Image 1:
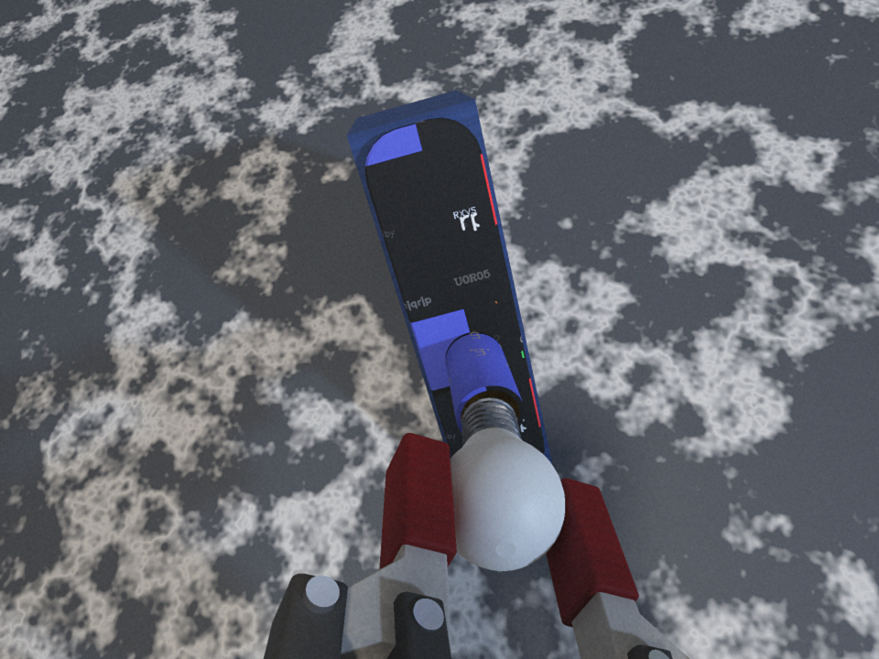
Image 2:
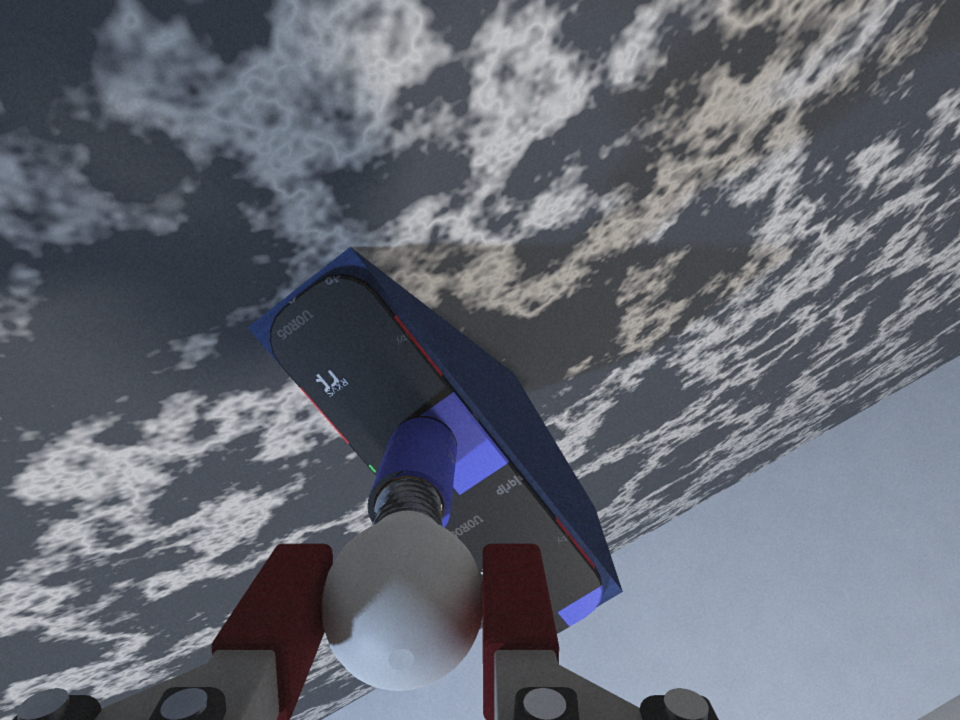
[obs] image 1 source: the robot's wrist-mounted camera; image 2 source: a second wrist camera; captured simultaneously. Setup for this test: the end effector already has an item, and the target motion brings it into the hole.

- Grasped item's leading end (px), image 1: (489, 420)
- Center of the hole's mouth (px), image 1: (490, 415)
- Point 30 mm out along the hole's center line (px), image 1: (514, 499)
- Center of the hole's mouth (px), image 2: (409, 508)
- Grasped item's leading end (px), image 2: (408, 506)
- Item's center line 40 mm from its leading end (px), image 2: (401, 645)
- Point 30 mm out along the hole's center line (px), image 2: (386, 602)
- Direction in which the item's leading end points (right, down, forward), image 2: [-0.09, -0.28, 0.96]
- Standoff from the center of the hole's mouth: 1 mm
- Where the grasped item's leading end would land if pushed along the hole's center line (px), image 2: (409, 504)
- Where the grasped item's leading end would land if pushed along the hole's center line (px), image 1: (488, 418)
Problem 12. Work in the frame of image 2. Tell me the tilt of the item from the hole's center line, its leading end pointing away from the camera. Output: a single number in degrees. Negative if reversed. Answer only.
1
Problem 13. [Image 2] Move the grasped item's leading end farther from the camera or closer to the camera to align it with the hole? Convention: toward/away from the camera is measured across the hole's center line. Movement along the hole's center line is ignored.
Farther
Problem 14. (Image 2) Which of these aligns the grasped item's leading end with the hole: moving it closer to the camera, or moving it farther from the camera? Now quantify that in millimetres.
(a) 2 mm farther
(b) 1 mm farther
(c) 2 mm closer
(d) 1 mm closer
b
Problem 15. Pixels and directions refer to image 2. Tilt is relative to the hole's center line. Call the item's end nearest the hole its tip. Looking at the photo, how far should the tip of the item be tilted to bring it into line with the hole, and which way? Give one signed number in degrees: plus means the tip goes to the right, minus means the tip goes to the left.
5°
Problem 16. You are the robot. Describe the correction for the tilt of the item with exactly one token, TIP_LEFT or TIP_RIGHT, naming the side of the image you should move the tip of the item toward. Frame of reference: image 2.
TIP_RIGHT
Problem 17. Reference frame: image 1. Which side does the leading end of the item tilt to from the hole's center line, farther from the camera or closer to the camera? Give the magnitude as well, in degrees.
Farther, 3°
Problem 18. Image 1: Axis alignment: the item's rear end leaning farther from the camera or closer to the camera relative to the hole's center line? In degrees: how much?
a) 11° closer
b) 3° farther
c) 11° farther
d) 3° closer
d
